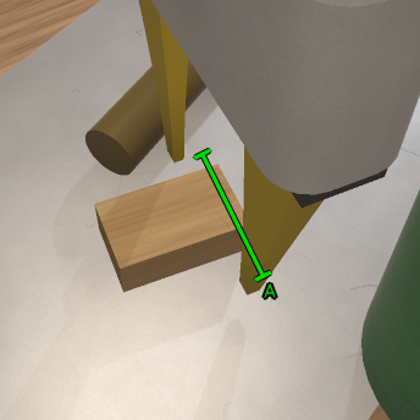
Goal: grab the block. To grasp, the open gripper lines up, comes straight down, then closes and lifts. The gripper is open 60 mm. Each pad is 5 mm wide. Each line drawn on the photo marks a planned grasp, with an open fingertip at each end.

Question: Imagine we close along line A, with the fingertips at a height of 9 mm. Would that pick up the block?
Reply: Yes
